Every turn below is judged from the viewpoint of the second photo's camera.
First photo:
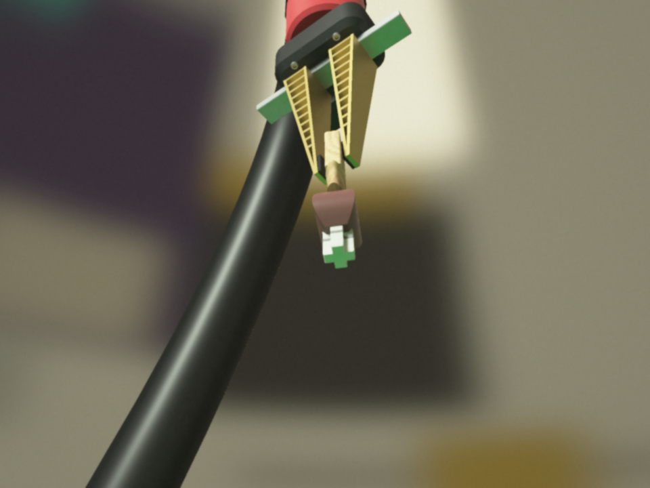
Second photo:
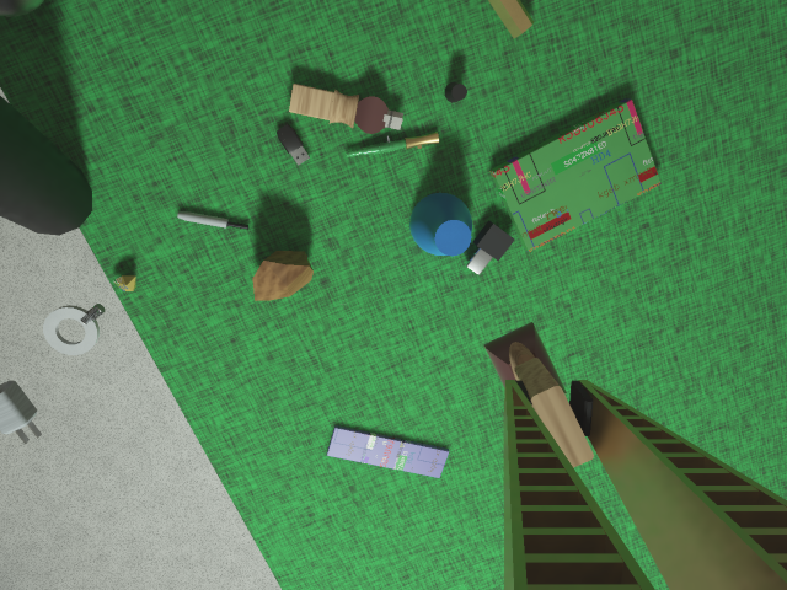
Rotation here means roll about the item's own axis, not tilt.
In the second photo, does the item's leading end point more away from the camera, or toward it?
away
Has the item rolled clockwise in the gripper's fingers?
no
